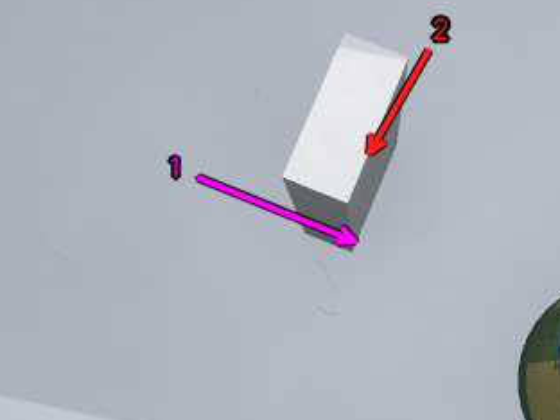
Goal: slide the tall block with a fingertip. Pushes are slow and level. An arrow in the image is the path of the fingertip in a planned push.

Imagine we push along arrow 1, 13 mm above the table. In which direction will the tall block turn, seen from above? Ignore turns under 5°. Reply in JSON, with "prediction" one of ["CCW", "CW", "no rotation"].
{"prediction": "CCW"}
